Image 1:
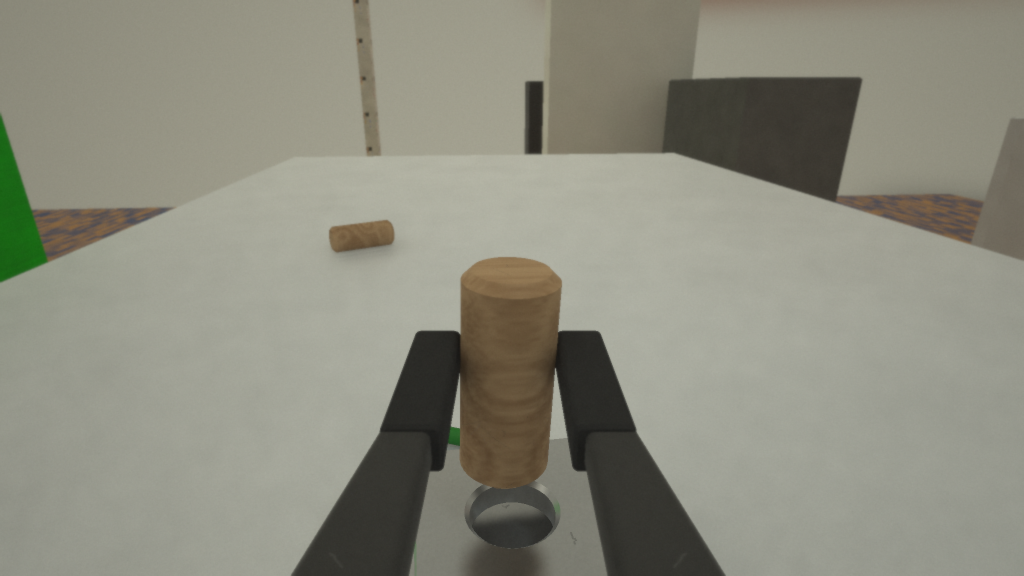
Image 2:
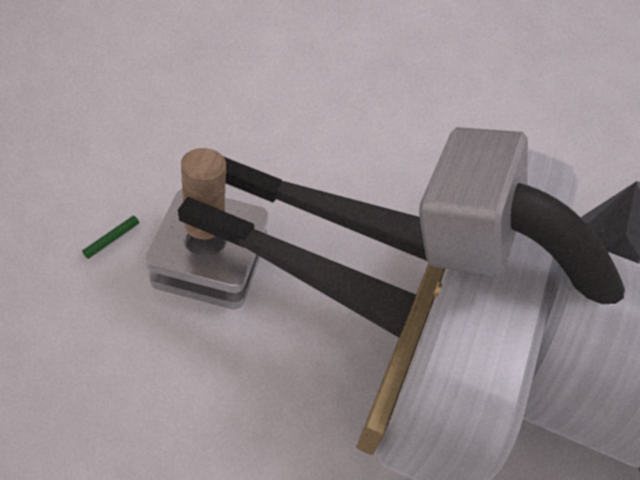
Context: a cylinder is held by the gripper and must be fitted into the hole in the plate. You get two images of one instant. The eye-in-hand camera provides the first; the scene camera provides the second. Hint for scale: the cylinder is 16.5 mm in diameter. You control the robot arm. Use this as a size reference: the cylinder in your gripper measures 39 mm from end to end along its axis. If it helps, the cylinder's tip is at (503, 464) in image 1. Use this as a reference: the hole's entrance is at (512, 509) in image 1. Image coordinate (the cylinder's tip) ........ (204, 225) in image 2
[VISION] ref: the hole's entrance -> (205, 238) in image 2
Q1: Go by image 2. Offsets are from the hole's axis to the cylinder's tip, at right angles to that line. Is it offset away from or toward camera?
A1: Toward

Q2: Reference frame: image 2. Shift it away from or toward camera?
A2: Away

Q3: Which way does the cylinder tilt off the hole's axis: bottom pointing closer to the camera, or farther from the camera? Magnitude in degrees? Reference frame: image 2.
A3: 1.4 deg closer

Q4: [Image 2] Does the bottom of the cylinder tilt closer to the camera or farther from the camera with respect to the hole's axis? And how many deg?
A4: 1.4 deg closer

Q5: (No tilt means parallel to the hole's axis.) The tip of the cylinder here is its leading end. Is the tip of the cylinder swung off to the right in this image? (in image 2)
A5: No.

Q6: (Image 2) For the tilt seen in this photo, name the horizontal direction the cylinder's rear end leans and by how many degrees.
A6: Right, 1.9°

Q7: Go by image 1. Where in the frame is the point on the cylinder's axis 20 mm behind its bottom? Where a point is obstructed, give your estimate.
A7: (507, 371)

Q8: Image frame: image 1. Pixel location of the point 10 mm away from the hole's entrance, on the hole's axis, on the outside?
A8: (512, 468)

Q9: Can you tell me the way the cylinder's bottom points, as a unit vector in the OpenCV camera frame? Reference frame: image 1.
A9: [-0.04, 0.93, 0.37]

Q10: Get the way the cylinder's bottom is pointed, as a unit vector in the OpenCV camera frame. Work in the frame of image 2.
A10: [-0.13, 0.60, 0.79]

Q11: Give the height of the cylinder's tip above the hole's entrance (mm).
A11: 12

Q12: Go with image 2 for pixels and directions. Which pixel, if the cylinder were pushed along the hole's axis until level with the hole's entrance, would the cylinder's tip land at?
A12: (205, 242)

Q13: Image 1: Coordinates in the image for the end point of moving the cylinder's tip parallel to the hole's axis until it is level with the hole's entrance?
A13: (503, 513)

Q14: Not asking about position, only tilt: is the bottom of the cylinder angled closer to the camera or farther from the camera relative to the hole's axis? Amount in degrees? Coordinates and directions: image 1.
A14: 0.8 deg farther
